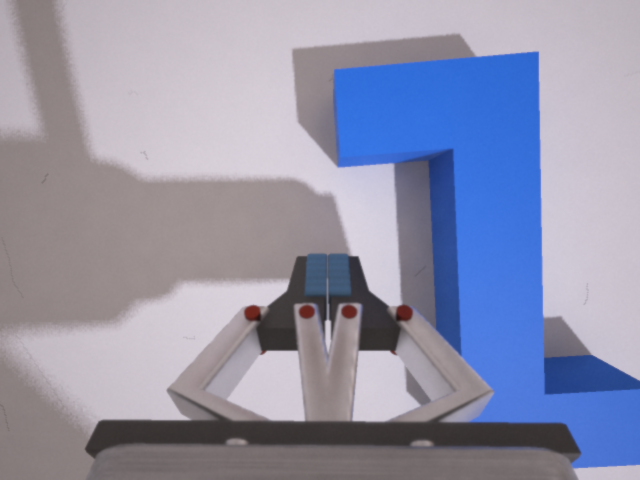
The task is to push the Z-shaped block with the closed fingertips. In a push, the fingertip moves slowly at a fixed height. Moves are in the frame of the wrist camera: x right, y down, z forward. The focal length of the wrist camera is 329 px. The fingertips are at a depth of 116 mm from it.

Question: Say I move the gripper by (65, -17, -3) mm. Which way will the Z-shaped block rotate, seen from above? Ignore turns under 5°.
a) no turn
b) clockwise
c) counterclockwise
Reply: b

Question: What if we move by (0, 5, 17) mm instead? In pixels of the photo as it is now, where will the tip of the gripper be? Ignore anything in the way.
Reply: (326, 276)
